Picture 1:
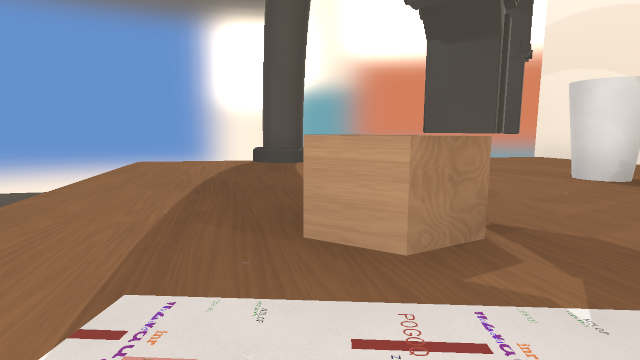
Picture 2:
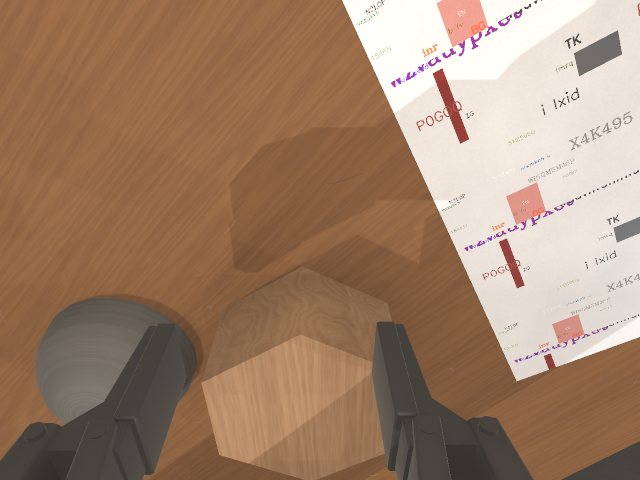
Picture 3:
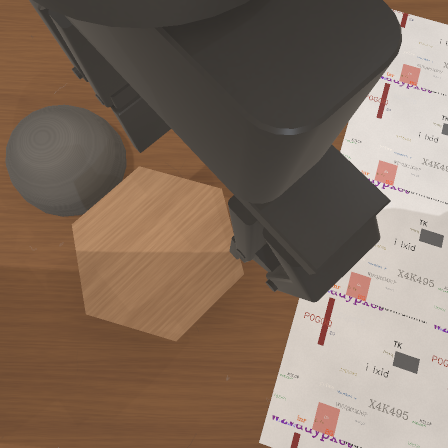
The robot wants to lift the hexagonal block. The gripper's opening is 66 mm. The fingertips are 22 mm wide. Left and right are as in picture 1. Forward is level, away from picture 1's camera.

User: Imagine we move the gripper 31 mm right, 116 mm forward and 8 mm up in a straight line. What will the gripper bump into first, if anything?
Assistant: Nothing
